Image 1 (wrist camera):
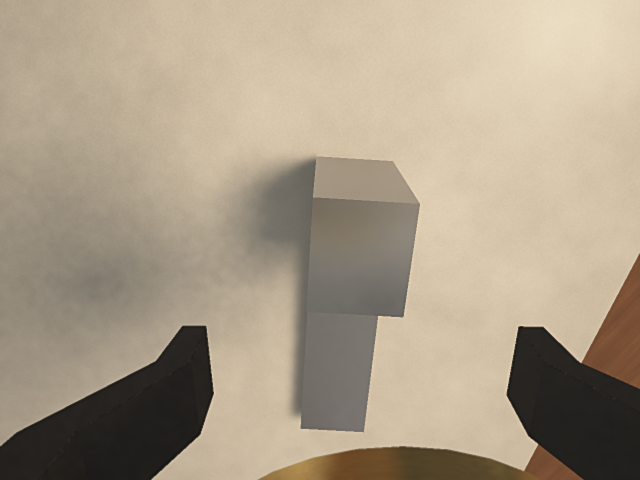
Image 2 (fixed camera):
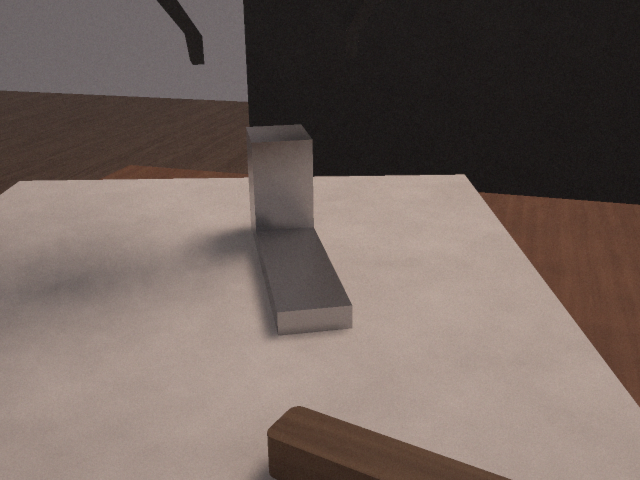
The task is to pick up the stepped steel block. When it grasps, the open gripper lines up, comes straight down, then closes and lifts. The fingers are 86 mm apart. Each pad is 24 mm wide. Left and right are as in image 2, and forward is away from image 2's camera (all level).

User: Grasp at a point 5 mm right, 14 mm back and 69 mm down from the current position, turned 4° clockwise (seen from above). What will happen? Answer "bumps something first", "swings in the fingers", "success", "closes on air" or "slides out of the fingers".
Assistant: success
